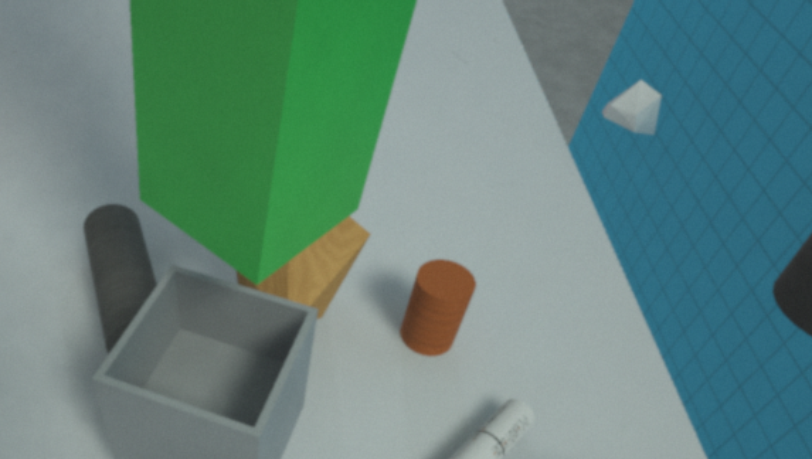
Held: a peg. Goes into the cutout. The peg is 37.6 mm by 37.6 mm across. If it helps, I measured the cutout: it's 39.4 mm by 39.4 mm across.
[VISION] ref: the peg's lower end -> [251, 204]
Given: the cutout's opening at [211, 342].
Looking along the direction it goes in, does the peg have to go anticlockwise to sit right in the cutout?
Yes
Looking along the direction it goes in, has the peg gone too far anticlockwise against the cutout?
No
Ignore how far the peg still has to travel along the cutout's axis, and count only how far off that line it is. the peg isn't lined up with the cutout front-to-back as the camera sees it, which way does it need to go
forward, toward the camera
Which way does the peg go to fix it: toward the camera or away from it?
Toward the camera, 20 mm.
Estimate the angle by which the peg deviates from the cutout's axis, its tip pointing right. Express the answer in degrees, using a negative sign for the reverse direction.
-4
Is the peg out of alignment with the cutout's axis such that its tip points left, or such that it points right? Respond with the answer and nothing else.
left
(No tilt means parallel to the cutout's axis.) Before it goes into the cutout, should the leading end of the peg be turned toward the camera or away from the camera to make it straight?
toward
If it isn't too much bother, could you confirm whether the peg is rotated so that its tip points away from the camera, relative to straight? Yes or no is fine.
Yes
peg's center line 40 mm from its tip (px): [269, 45]
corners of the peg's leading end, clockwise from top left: [139, 199], [246, 138], [358, 209], [256, 285]
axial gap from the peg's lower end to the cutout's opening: 28 mm
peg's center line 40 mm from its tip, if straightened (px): [255, 41]
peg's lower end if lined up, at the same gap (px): [208, 262]
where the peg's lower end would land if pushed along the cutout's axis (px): [248, 285]
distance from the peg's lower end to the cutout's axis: 23 mm
